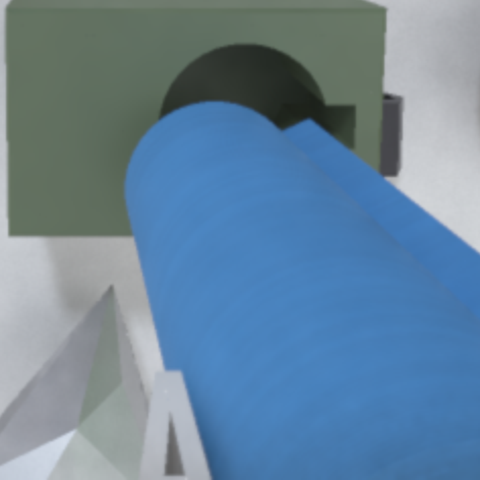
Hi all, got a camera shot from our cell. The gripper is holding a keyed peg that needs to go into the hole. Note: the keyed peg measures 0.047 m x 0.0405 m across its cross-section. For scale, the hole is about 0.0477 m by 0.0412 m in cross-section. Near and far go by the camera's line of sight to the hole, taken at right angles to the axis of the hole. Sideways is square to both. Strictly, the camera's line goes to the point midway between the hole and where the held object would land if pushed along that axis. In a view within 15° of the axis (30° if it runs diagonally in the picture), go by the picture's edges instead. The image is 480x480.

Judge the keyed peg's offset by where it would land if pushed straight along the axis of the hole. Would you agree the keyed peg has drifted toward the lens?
No
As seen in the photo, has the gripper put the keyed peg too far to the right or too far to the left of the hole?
It has put it too far to the left.
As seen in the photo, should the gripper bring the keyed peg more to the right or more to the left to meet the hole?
It should bring it more to the right.
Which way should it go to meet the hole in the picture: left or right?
Right
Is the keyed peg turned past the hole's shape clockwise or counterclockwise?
counterclockwise
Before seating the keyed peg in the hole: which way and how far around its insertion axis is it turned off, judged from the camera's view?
counterclockwise 25°
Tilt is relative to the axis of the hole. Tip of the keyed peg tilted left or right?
Left
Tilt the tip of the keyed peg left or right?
Right
